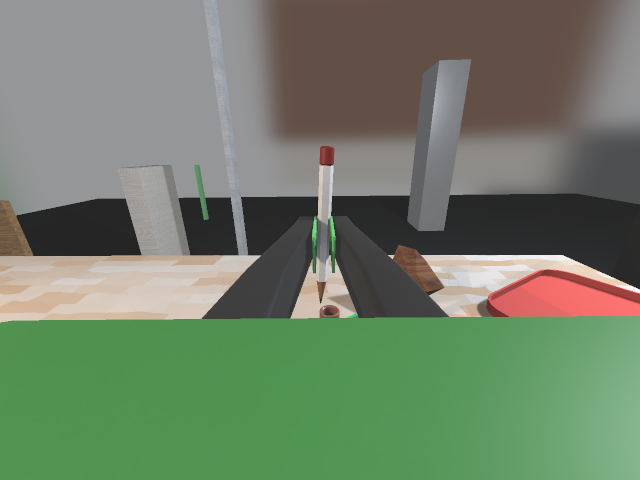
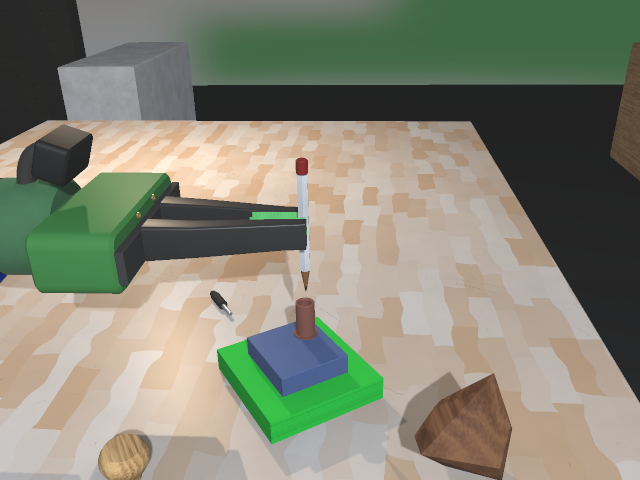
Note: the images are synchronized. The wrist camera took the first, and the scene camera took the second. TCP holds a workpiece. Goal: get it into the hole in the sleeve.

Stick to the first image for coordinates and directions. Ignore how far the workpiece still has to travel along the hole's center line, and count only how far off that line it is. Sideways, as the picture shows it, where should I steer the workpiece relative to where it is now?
Further right
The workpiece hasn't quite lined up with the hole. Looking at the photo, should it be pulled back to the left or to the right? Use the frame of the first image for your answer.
It should be pulled back to the right.
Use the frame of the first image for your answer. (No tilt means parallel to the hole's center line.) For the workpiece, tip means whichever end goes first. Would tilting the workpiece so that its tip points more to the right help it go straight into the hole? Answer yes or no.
yes
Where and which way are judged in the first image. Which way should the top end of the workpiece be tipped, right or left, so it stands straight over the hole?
It should be tipped left.
